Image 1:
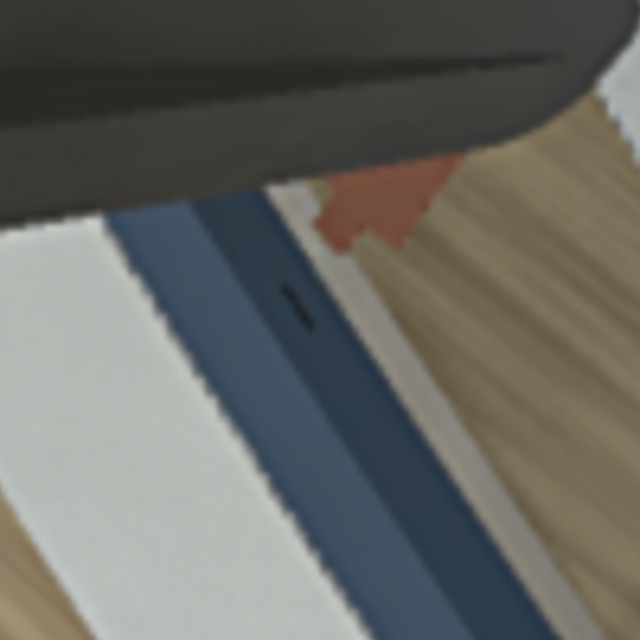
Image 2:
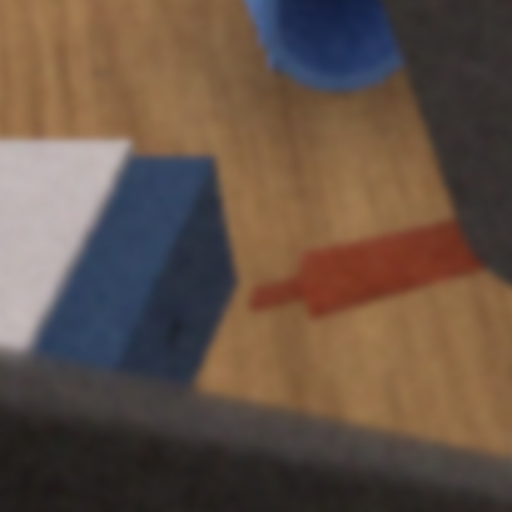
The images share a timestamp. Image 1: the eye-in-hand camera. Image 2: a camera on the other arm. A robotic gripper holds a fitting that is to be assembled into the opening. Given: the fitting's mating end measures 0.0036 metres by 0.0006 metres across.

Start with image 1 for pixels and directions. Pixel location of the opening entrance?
(297, 307)
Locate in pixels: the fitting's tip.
(325, 240)
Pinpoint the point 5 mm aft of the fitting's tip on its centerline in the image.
(360, 197)
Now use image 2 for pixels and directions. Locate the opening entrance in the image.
(173, 333)
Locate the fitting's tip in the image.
(250, 300)
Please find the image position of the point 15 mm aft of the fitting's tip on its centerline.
(430, 254)
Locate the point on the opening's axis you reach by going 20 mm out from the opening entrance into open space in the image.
(416, 334)
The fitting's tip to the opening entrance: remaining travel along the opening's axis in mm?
5.9 mm
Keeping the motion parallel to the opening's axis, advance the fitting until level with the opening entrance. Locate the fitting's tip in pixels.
(180, 300)
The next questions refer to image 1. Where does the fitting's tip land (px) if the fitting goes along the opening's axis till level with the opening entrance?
(270, 279)
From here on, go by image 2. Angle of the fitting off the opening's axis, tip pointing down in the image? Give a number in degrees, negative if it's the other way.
14
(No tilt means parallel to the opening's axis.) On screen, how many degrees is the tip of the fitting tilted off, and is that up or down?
14°, down
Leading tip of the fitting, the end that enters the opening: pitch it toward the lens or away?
Away
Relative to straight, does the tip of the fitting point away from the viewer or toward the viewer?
toward
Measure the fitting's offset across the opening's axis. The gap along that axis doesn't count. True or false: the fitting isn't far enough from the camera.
False
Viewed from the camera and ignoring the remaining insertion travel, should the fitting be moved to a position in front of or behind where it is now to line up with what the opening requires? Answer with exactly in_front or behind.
in_front
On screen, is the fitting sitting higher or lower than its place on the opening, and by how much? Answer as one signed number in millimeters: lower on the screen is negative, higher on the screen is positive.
+2.6 mm
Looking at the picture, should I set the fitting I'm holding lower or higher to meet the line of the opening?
lower
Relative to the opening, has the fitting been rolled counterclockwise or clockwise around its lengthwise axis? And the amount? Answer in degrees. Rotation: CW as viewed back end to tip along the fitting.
Hard to tell from this view: somewhere between 35 degrees clockwise and 3 degrees counterclockwise. A closer look or another angle would help.
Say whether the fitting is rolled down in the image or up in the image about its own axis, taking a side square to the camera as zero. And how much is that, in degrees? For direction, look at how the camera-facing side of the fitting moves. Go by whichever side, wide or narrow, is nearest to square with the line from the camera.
Can't tell exactly from this view: somewhere between 11 degrees down and 62 degrees down. I'd look again from closer, or from another side.
